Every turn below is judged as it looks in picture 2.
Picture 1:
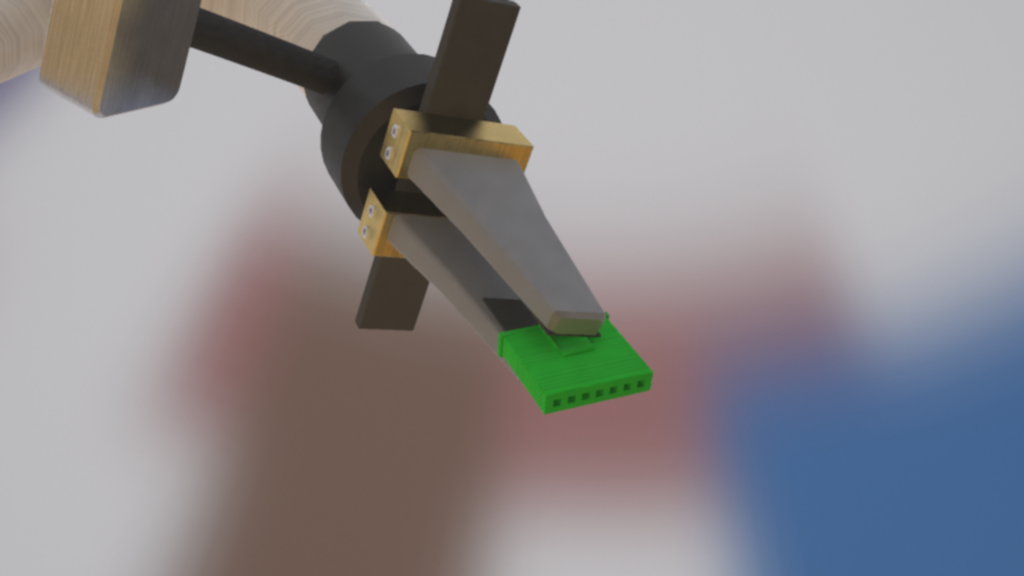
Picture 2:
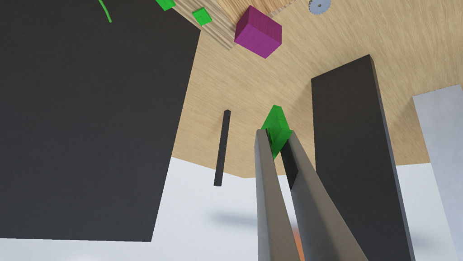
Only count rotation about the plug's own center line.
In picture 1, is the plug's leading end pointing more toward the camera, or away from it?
Toward

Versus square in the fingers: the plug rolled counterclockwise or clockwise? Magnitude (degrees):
15 degrees clockwise
